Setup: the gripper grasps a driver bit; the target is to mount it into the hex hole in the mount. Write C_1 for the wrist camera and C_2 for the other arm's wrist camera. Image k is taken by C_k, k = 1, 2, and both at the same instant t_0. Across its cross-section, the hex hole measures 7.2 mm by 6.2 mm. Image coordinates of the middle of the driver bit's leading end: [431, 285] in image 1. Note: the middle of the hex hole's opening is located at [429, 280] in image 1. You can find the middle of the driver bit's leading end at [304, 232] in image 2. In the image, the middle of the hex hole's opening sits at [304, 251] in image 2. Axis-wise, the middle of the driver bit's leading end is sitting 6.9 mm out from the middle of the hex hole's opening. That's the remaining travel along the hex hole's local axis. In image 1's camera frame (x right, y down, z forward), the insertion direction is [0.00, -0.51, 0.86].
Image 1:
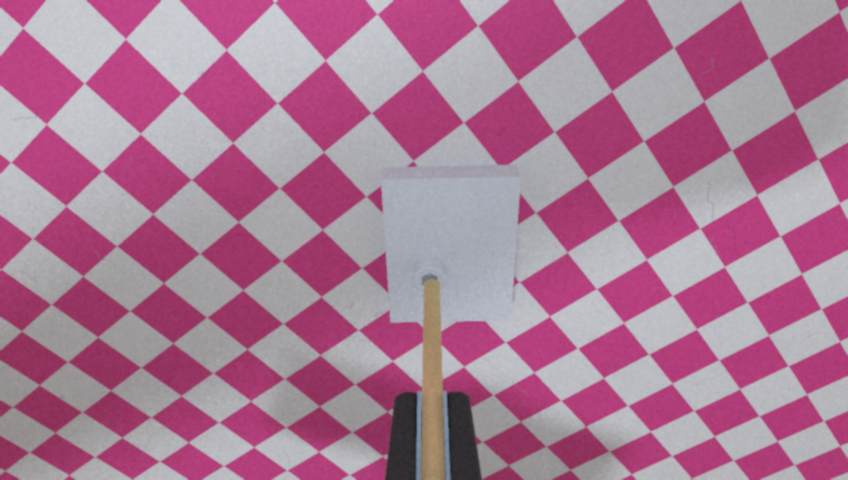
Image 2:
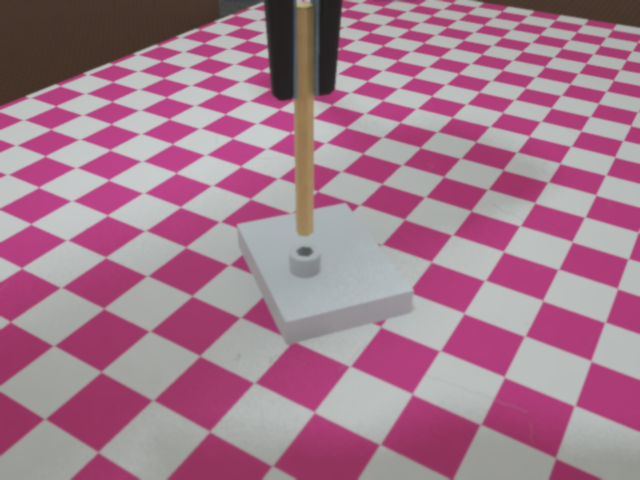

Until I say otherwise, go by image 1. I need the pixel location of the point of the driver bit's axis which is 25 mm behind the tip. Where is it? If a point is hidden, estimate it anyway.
[432, 328]
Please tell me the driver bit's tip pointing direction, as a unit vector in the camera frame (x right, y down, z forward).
[0.01, -0.51, 0.86]
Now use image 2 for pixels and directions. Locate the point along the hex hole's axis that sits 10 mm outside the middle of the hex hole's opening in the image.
[304, 229]
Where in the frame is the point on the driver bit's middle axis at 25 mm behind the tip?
[304, 175]
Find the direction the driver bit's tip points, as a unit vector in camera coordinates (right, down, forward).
[-0.01, 0.81, 0.58]
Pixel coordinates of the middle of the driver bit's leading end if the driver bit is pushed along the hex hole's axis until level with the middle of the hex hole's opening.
[304, 247]
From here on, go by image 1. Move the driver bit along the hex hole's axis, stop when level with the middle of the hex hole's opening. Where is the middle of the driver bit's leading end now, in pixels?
[431, 274]
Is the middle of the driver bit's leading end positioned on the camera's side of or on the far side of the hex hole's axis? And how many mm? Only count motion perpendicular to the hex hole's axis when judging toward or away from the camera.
2.7 mm to the camera's side
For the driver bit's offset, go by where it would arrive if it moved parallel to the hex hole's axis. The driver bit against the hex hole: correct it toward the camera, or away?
away
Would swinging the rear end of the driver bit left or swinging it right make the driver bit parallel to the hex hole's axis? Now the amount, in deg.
0°
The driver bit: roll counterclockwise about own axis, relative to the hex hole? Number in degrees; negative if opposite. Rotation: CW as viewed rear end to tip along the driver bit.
0
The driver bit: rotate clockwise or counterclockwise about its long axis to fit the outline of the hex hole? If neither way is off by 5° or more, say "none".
none
